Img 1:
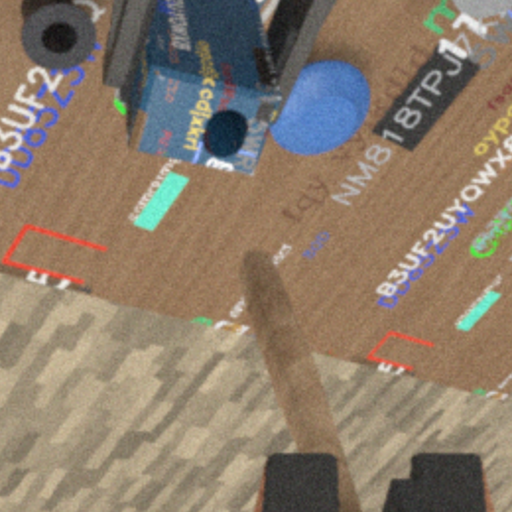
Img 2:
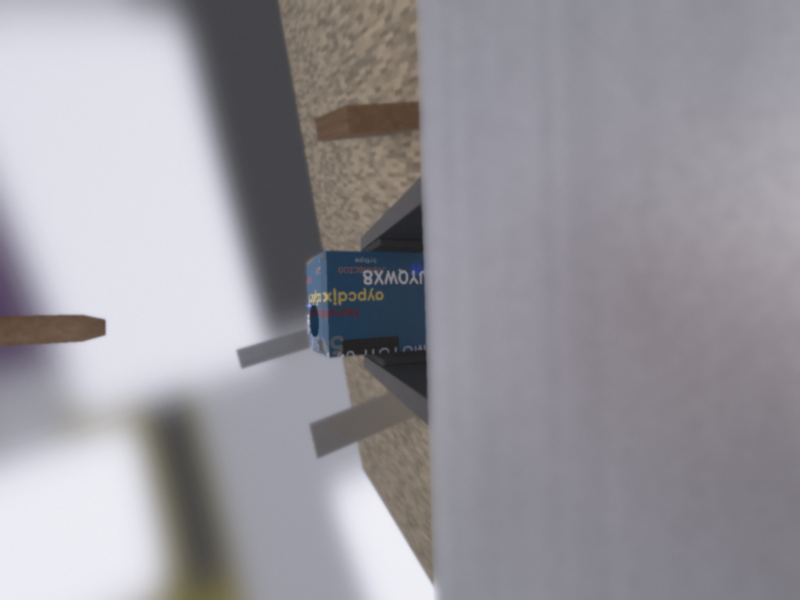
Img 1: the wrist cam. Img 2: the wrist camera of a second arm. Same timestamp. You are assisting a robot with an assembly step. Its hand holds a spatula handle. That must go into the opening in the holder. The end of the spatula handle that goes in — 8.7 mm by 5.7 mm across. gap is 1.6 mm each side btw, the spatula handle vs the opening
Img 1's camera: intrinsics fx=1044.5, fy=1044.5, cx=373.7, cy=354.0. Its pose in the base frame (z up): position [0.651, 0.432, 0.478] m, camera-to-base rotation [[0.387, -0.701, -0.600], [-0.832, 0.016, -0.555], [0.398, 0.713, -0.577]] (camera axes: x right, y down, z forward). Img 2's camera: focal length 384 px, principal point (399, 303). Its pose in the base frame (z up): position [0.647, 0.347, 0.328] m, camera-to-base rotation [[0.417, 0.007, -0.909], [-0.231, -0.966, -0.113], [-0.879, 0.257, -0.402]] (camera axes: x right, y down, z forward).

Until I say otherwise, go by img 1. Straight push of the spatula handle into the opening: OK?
Not yet. Swing the spatula handle's tail end 5° to the left and 12° further from the camera, pivoting on its leading end. Turn it 6° clockwise, as seen from its tail end. Shift the spatula handle 0.34 cm further from the camera. Then guide it straight in.
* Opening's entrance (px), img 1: (225, 133)
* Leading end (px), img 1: (252, 262)
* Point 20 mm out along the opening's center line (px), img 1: (235, 190)
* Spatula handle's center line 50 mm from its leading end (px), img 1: (312, 426)
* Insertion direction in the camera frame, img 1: [-0.20, -0.70, 0.69]
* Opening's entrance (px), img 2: (314, 320)
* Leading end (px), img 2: (105, 327)
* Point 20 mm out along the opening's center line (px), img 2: (235, 324)
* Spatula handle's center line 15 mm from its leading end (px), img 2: (9, 331)
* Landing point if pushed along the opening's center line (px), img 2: (316, 317)
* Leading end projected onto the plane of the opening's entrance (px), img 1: (225, 119)
